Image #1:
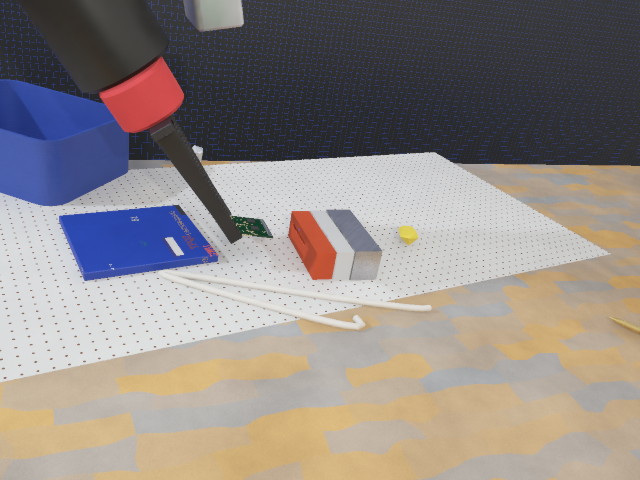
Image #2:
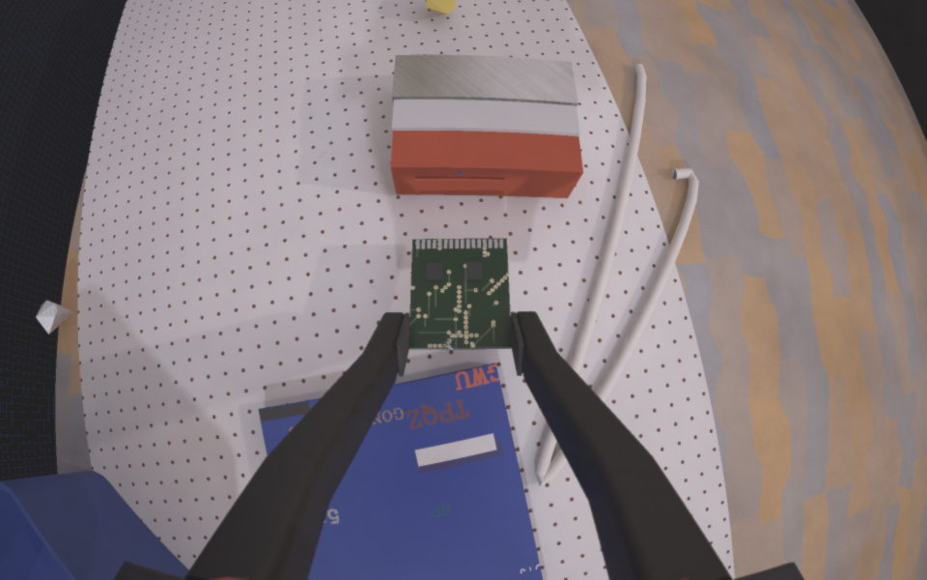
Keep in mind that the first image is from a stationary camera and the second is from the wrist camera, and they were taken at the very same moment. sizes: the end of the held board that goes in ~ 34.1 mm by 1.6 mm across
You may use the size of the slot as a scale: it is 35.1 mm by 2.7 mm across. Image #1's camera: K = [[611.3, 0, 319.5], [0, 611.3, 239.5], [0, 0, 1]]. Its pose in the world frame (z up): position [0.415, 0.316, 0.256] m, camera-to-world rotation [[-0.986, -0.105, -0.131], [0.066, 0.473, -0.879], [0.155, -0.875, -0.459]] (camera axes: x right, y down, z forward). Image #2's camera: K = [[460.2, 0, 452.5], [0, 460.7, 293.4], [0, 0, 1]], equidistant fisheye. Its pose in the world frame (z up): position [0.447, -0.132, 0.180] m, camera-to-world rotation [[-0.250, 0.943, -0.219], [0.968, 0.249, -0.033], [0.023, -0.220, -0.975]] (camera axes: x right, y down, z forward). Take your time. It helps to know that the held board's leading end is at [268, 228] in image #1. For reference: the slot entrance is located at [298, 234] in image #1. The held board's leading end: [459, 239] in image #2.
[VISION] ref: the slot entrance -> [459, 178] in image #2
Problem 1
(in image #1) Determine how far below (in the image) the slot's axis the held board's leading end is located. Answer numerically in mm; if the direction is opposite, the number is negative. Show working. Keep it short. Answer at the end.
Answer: Leading end at [268, 228], slot at [298, 234]
Gap along the axis ≈ 27.6 mm
Pushed straight in, it lands at [299, 228]
Its miss has a component of 5.9 px toward the top of the picture
Scale that way ≈ 1.17 px/mm
Offset = 5.9 / 1.17 = 5.0 mm
Answer: -5.0

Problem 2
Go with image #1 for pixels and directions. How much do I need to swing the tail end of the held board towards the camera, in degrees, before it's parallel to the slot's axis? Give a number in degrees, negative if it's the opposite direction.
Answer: -3

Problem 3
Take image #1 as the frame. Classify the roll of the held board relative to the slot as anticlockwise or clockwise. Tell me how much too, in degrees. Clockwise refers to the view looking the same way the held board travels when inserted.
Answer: 3° anticlockwise

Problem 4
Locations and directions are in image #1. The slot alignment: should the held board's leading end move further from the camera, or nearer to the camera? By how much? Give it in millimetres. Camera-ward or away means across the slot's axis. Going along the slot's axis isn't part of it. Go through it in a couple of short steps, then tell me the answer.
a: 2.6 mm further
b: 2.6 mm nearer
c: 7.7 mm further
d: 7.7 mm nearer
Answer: Image #1: leading end at [268, 228], slot at [298, 234]
Image #2: leading end at [459, 239], slot at [459, 178]
Let g be the gap along the axis, d the offset away from image #1's camera, and s the offset downward in image #1
s ≈ -5.1 mm
In image #1 it looks 25.4 mm out along the axis: 0.95 g + 0.31 d = 25.4
In image #2 it looks 0.1 mm across the axis (right is positive): -0.9 d + 0.44 s = 0.1
Solving: g = 27.6 mm, d = -2.6 mm
Answer: a
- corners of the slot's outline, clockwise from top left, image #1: [293, 223], [304, 242], [304, 245], [292, 226]
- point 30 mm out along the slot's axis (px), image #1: [264, 234]
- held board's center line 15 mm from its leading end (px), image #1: [250, 226]
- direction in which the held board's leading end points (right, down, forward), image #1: [0.91, 0.10, 0.40]
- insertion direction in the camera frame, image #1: [0.94, -0.02, 0.34]
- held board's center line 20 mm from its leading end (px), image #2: [460, 291]
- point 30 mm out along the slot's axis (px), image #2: [459, 250]
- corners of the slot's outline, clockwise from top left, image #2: [414, 176], [504, 177], [503, 180], [414, 179]
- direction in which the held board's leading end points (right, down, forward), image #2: [0.00, -0.94, 0.34]
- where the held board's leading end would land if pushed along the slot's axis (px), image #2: [459, 171]

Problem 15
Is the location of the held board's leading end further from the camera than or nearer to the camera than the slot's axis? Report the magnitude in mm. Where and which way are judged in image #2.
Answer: 5.7 mm nearer

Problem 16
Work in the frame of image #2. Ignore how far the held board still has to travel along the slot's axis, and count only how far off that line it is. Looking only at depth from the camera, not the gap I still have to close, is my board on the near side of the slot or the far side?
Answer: It's on the near side.
